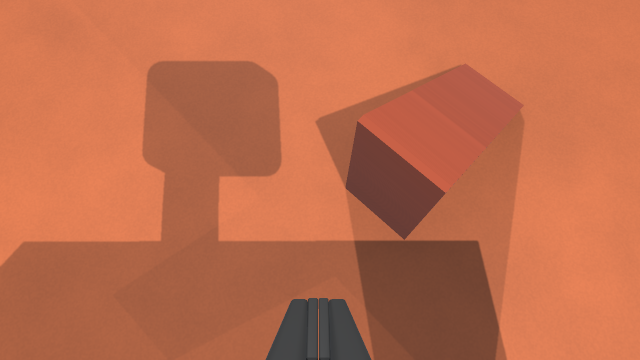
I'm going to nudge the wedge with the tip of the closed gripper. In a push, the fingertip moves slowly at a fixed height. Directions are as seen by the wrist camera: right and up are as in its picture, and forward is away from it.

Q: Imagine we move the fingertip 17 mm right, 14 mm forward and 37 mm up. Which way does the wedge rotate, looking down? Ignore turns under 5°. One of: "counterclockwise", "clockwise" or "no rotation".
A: clockwise
